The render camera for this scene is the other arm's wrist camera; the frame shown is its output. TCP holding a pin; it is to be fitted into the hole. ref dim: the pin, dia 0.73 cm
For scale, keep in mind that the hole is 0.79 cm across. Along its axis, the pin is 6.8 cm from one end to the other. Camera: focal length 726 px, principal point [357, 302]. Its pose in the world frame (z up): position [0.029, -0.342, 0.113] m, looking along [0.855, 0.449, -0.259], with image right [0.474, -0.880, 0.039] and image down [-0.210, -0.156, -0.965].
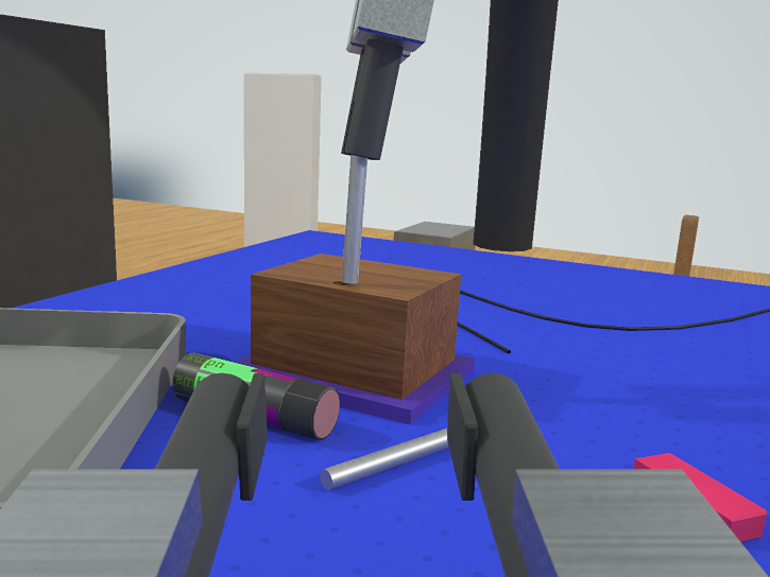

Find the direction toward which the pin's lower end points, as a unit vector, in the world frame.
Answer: [-0.08, 0.00, -1.00]
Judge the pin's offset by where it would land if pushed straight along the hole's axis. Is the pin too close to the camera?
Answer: Yes.
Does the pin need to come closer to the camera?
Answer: No.
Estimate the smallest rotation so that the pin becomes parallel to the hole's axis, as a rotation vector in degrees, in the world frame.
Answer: [0, -5, 0]
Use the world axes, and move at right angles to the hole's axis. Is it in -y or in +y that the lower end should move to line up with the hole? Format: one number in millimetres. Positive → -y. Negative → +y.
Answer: -4.7
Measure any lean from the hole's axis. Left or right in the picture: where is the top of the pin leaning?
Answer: Right
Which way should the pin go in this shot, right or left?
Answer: It should go left.
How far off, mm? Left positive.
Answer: -3.4 mm
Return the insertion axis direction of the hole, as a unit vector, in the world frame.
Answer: [0.00, 0.00, -1.00]
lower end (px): [349, 282]
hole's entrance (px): [342, 283]
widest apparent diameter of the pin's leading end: 17 px
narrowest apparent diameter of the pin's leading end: 3 px
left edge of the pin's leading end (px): [341, 281]
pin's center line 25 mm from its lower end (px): [354, 225]
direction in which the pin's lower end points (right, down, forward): [-0.08, 0.98, 0.18]
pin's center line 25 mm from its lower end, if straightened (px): [351, 225]
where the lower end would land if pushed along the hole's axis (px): [349, 285]
